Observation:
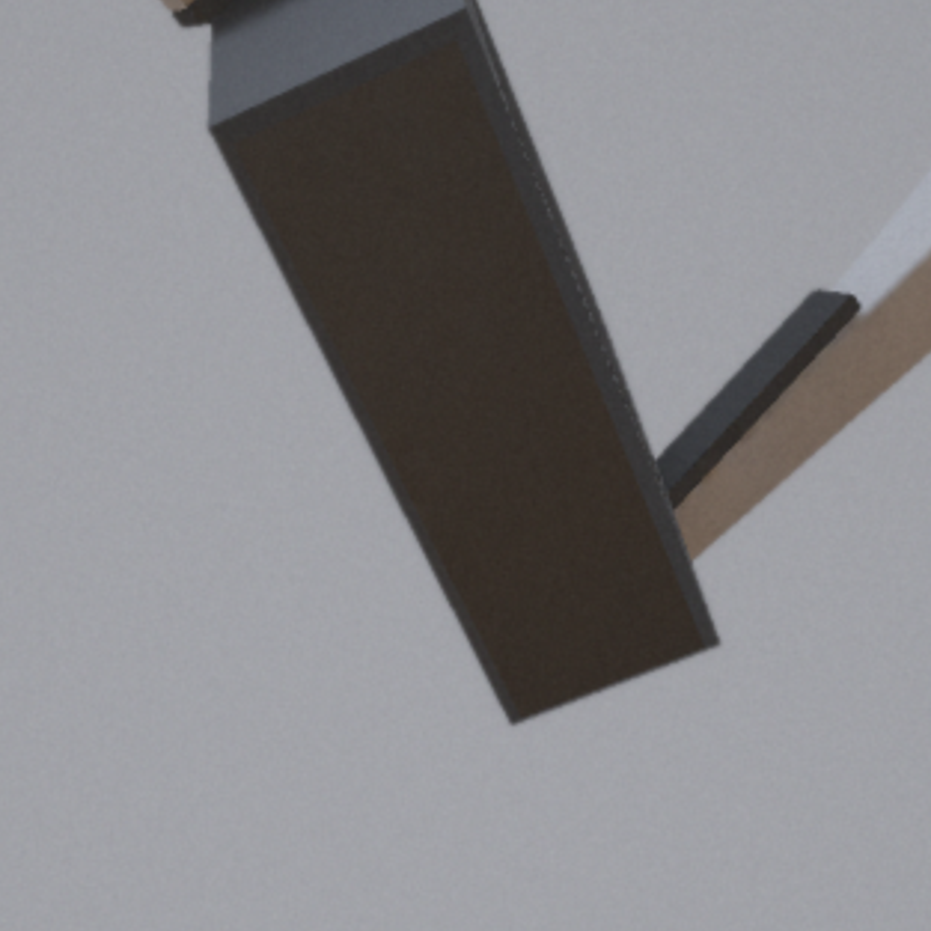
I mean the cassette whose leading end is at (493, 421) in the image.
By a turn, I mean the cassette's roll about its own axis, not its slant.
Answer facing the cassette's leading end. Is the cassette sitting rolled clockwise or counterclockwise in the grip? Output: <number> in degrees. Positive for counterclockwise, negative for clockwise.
-15

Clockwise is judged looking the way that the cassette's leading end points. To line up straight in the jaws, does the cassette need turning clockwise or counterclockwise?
clockwise

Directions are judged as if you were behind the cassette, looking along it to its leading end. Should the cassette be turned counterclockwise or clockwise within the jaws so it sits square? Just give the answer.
clockwise

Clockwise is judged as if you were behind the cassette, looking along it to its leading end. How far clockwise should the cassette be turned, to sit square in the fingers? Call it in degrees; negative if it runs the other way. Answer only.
15
